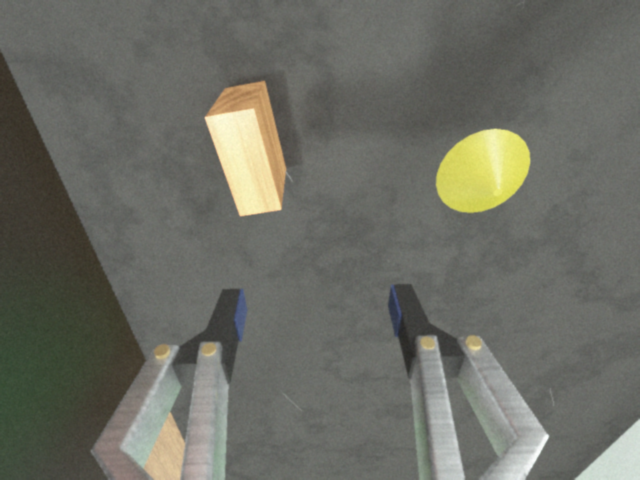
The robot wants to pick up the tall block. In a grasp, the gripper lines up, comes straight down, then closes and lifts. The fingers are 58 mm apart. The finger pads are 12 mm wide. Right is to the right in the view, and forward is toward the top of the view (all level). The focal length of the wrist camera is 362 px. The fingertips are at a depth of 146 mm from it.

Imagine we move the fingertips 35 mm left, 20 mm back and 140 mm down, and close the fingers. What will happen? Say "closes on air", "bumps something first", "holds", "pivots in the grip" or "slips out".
holds

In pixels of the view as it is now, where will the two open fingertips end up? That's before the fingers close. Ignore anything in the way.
(228, 181) and (306, 179)

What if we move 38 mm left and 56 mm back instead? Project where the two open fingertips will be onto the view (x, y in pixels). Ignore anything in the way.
(182, 379) and (300, 376)

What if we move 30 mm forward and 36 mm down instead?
(248, 189) and (382, 186)
